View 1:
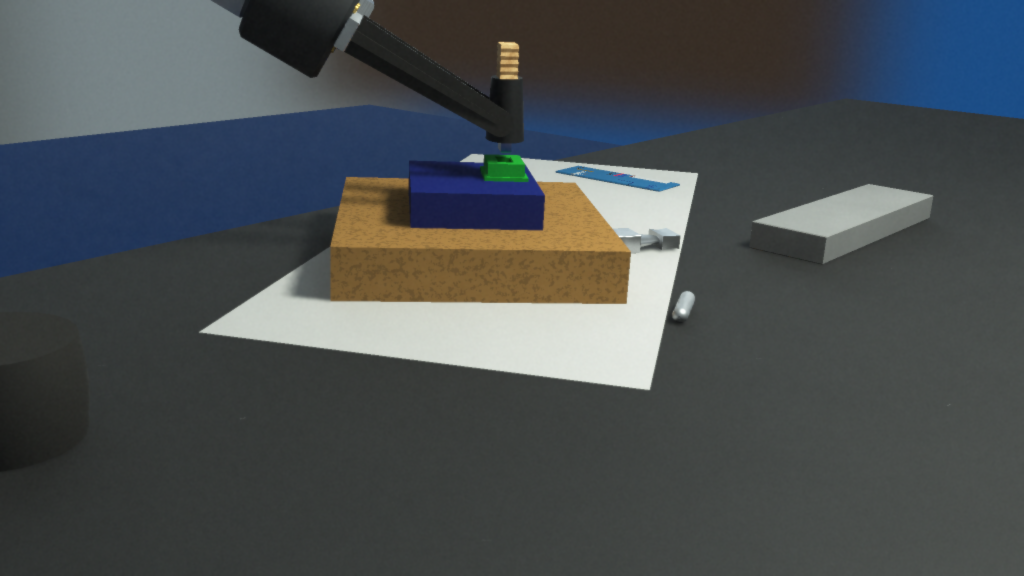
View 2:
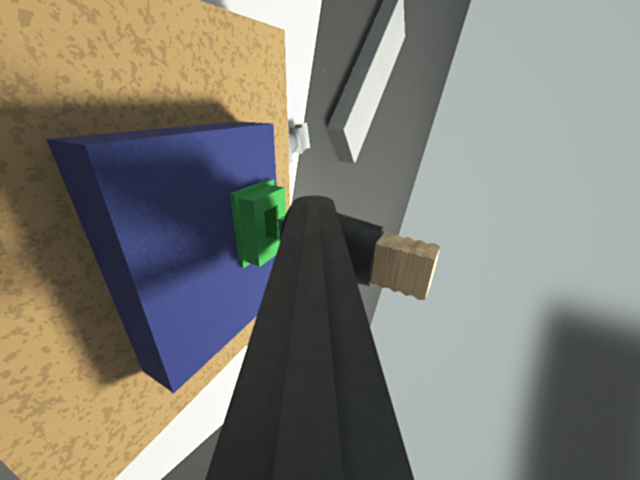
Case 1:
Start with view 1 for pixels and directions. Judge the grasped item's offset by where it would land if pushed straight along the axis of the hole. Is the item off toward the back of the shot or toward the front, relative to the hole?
Toward the front
